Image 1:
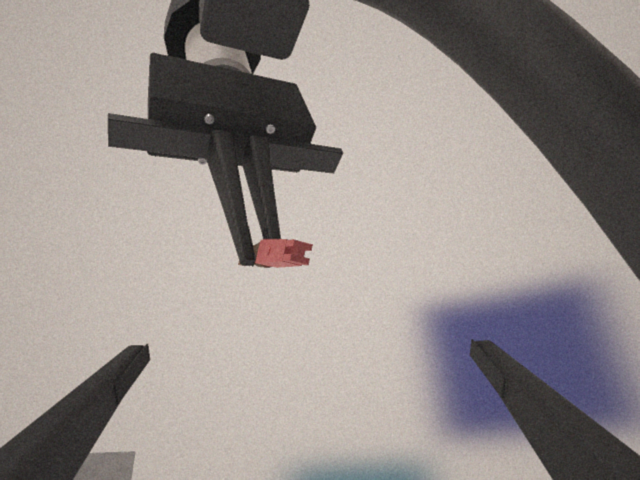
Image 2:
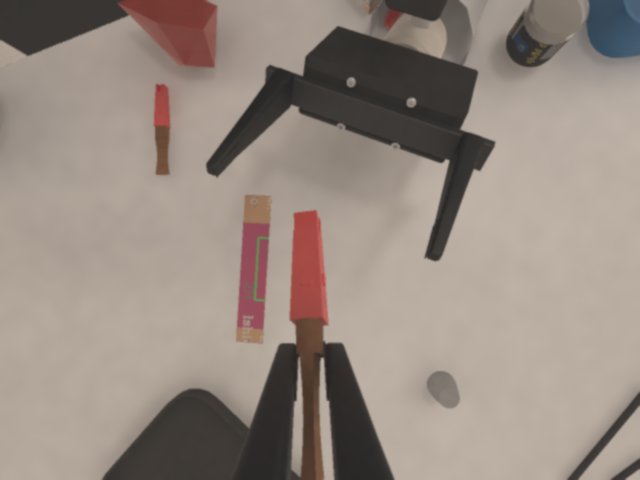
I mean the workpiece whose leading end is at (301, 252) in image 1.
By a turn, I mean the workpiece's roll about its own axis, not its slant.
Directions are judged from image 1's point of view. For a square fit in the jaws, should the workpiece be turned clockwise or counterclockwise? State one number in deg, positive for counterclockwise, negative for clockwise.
12
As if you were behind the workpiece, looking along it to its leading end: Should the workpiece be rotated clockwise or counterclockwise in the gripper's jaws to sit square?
Clockwise
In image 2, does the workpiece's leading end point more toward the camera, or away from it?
Away
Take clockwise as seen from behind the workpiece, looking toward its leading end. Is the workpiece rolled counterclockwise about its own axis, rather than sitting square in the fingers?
Yes
